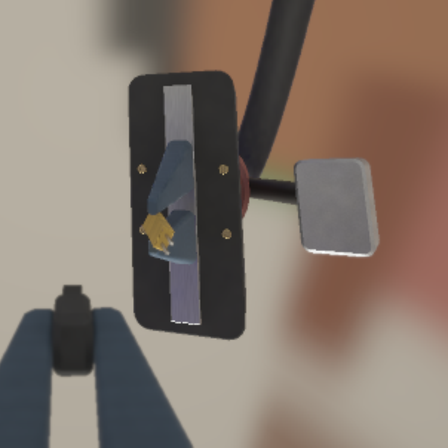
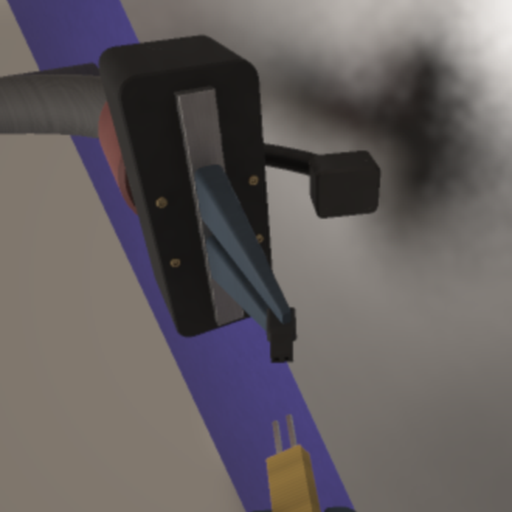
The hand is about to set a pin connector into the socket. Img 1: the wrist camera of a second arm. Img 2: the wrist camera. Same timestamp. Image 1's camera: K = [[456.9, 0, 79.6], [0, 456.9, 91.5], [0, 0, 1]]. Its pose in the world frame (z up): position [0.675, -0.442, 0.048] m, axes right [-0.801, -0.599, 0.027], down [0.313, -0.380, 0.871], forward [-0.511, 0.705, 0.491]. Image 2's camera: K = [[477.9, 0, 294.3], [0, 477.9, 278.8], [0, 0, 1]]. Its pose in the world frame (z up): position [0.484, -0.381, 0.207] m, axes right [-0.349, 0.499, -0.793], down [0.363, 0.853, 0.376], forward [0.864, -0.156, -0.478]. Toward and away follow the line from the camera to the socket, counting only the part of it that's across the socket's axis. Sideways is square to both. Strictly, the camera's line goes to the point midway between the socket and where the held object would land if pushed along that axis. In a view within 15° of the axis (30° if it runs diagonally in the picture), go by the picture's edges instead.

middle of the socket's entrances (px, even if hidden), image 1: (72,302)
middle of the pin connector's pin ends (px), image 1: (169,248)
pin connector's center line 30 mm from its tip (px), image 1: (153,222)
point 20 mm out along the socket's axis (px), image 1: (72,276)
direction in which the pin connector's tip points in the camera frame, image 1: [0.02, 0.01, -1.00]
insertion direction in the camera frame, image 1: [0.02, -0.11, -0.99]
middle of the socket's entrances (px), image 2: (281,359)
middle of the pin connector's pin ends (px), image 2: (282,419)
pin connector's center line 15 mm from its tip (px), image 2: (292,482)
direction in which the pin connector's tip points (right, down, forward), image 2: [-0.15, -0.62, 0.77]
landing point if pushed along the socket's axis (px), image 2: (280,285)
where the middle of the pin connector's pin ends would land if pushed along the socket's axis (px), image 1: (213,295)
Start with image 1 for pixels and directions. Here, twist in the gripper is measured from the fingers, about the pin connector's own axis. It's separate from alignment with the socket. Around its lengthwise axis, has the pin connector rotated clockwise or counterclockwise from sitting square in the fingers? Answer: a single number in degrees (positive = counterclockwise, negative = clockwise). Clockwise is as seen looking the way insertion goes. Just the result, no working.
+26
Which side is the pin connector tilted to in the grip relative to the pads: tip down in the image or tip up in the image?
down
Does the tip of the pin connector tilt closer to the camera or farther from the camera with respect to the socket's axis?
farther
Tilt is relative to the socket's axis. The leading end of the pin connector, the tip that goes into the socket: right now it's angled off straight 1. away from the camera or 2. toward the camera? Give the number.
1
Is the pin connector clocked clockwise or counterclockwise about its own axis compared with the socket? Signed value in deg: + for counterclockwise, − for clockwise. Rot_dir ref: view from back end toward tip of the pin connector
+26
